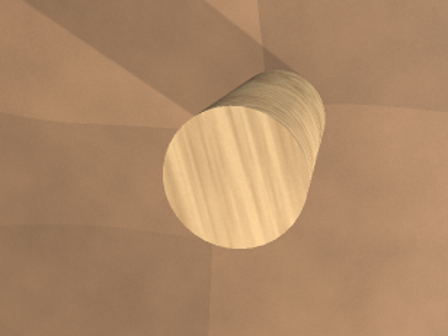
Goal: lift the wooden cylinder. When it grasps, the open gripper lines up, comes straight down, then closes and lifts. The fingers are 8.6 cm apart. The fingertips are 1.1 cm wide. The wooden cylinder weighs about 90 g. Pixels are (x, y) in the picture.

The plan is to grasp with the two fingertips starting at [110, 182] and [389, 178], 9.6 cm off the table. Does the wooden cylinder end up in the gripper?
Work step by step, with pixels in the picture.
Way in: clear.
The fingers overlap it by 2.4 cm from their tips.
Width at the pads: 3.9 cm
Once gripped, the pads press on it head-on.
Weight: about 90 g
Center of mass: [261, 142], 0.5 cm horizontally from the middle of where it's gripped
The pads can hold that.
Answer: Yes.
